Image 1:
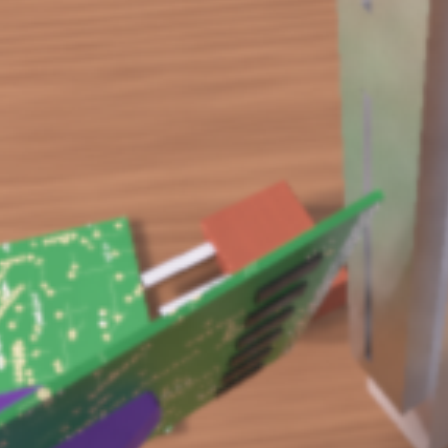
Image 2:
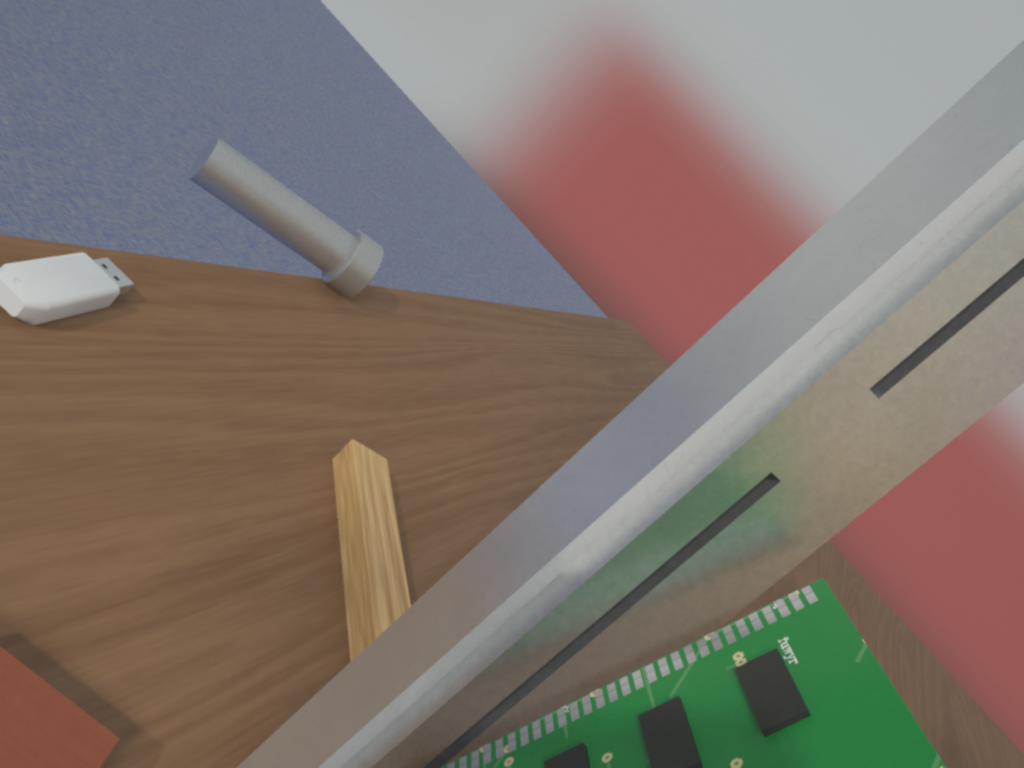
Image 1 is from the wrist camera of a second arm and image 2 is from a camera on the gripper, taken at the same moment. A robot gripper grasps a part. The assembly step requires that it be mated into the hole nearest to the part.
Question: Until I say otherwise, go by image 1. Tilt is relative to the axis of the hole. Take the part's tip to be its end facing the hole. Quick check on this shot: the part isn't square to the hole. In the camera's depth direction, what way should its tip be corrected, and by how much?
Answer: Toward the camera, 3°

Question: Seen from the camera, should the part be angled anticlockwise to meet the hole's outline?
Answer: Yes

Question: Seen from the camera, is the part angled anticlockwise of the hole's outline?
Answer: No

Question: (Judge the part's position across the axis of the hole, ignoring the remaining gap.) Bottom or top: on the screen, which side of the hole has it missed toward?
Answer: bottom

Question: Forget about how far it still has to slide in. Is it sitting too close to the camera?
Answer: No

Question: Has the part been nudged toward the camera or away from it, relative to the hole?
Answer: Away from it

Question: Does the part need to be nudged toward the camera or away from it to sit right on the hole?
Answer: Toward it
